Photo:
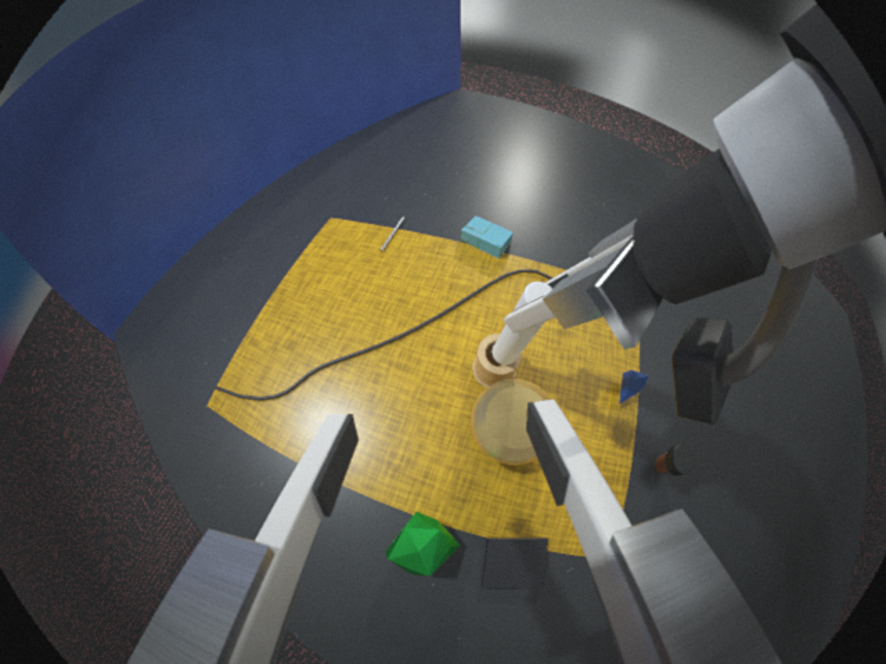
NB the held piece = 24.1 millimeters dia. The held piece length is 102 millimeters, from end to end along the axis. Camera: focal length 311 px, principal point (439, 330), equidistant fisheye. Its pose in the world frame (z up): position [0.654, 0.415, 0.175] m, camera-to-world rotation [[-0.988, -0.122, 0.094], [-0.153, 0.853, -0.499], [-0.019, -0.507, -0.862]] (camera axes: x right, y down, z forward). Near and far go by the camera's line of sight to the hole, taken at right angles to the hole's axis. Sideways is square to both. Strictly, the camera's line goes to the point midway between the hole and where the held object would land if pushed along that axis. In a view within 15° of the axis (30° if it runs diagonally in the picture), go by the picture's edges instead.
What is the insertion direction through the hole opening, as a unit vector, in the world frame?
[0.00, 0.00, -1.00]
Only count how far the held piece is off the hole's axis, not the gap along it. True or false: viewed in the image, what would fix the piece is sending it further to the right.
False
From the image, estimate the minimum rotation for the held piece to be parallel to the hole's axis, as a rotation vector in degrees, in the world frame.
[4, 6, 0]
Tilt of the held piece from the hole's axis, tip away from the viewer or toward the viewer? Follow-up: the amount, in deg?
away, 2°
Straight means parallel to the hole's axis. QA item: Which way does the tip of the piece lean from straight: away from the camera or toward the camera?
The tip leans 2° away from the camera.
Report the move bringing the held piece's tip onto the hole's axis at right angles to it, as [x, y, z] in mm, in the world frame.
[4.1, -0.2, 0.0]
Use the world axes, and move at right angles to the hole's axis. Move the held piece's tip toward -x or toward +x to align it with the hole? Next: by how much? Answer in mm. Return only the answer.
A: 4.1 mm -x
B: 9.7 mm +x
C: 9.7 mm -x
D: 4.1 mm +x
D
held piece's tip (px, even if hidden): (504, 353)
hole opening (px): (499, 353)
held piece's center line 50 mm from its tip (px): (520, 330)
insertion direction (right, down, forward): [0.02, 0.51, 0.86]
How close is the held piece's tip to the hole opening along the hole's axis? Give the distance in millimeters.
Hard to tell from this far: roughly 0 to 22 mm. A closer look would settle it.
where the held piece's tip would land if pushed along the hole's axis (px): (504, 353)
